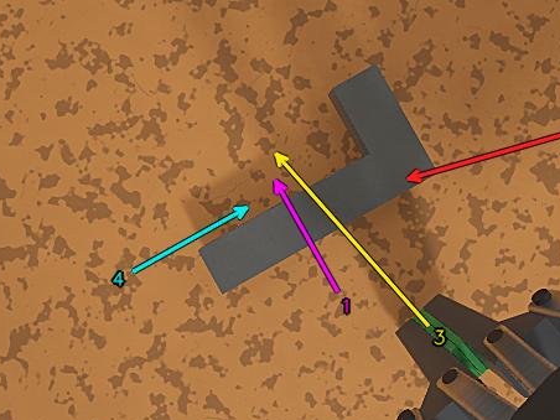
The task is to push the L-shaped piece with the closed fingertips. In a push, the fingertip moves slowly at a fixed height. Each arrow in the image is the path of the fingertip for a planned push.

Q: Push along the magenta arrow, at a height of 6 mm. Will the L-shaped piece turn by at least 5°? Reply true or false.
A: true
